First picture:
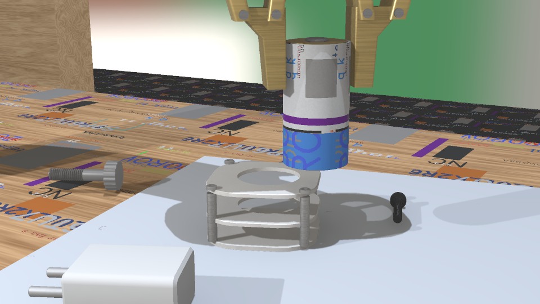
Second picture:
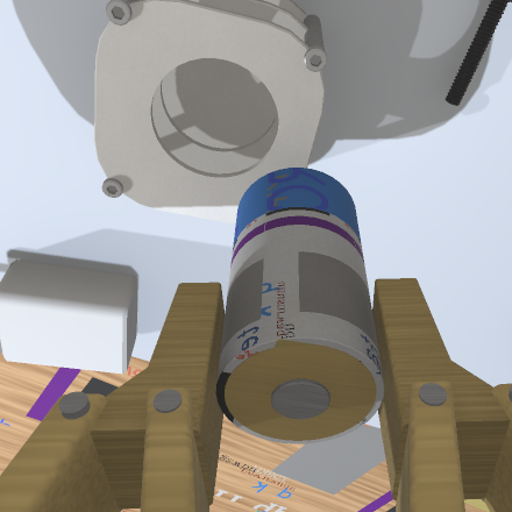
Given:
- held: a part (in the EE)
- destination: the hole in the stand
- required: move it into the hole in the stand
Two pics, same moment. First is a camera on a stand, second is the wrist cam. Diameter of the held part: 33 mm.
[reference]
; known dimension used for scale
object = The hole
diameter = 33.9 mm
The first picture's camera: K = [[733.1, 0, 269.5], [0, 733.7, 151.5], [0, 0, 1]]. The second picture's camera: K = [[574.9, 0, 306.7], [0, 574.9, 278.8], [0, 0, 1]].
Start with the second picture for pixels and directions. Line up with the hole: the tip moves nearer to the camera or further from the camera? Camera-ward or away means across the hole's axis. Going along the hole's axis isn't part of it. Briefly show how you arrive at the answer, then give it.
The second picture: tip at (296, 219), hole at (215, 122)
The first picture: tip at (315, 162), hole at (268, 175)
Let g be the gap along the axis, d the offset away from the second picture's camera, and s the offset to the right in the second picture
s ≈ 24.1 mm
In the second picture it looks 19.7 mm out along the axis: 0.44 g + 0.89 d - 0.15 s = 19.7
In the first picture it looks 6.8 mm out along the axis: 0.96 g - 0.28 d - 0.01 s = 6.8
Solving: g = 13.1 mm, d = 19.7 mm
Final answer: nearer
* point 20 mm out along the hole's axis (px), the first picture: (268, 139)
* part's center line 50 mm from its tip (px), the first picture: (316, 63)
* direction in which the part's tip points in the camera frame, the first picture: [0.00, 0.97, 0.25]
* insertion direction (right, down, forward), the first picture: [0.00, 0.97, 0.25]
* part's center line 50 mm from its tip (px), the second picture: (299, 354)
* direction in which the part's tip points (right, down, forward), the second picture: [-0.03, -0.65, 0.76]
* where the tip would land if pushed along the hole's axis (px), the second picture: (296, 194)
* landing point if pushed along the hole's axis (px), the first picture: (315, 186)
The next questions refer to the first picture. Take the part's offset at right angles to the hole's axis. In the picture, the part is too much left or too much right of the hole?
Too much right
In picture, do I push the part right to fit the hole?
No
